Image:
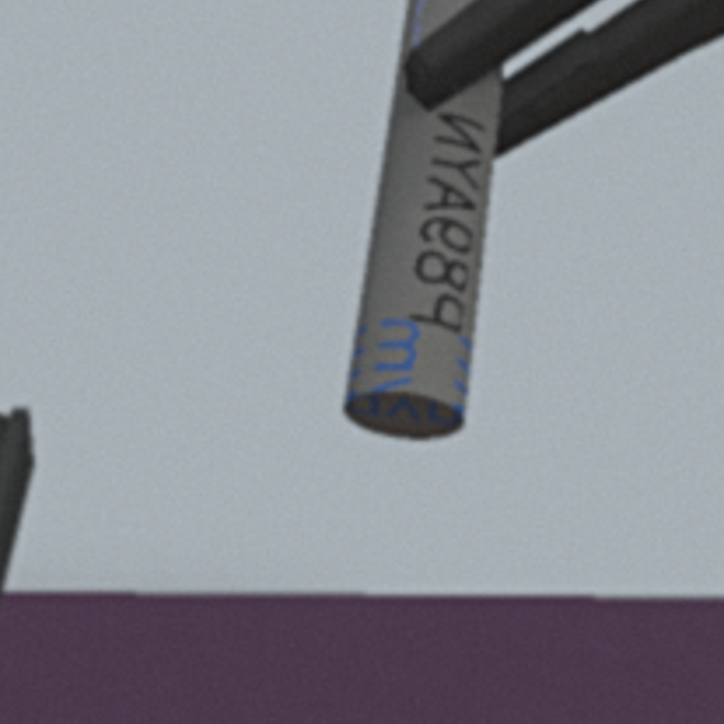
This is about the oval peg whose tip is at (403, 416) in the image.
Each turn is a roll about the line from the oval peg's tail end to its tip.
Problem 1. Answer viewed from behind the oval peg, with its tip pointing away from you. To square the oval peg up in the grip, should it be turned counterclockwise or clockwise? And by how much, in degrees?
clockwise, 5.3°
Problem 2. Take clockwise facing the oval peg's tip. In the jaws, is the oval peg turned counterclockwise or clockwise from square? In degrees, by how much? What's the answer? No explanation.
clockwise, 5.3°
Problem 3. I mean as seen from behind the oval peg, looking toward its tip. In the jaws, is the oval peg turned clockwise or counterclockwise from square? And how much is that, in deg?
counterclockwise, 5.3°
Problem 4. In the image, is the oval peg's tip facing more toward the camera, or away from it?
toward
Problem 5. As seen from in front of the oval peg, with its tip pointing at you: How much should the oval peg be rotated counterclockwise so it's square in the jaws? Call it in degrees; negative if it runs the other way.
5.3
